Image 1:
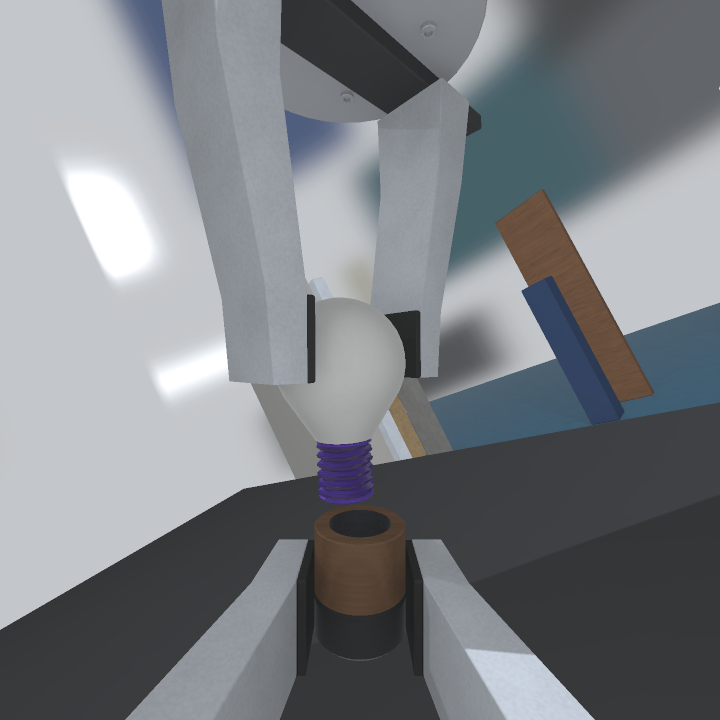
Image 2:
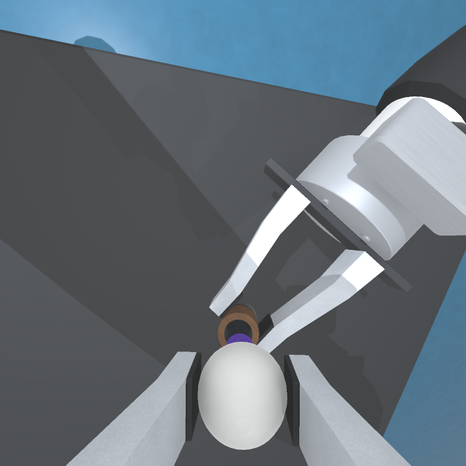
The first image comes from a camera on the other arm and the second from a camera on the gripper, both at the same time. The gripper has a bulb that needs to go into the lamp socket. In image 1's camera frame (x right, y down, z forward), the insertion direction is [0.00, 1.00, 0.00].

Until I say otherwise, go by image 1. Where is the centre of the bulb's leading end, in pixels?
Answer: [346, 494]

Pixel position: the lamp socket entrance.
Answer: [360, 522]

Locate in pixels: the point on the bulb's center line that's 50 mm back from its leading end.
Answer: [338, 327]

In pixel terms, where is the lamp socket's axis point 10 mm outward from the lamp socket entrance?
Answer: [360, 488]

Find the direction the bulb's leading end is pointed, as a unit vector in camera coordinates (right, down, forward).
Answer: [0.05, 1.00, 0.00]

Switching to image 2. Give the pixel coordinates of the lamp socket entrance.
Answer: [238, 333]

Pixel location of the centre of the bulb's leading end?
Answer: [239, 346]

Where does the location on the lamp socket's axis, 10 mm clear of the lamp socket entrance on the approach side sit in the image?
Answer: [237, 340]

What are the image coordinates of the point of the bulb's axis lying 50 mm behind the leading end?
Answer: [243, 408]

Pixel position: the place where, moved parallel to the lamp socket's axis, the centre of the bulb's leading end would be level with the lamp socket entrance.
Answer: [240, 341]

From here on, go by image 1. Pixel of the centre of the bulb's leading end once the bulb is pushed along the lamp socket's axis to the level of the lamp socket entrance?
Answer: [346, 518]

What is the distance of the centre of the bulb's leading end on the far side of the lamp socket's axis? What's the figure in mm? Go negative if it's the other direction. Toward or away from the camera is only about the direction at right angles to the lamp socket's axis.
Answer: +2.8

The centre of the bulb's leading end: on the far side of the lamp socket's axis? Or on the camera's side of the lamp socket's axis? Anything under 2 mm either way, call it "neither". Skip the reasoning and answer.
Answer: Far side

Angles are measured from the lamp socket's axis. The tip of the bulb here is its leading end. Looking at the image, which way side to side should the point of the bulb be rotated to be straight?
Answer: Left

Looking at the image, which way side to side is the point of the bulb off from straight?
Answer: Right

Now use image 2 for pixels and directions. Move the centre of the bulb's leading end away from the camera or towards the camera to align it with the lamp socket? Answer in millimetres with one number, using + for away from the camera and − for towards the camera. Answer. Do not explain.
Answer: -4.7

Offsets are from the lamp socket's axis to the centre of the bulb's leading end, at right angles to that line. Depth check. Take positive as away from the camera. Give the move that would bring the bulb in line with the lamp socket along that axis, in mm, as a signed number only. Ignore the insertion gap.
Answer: -4.7
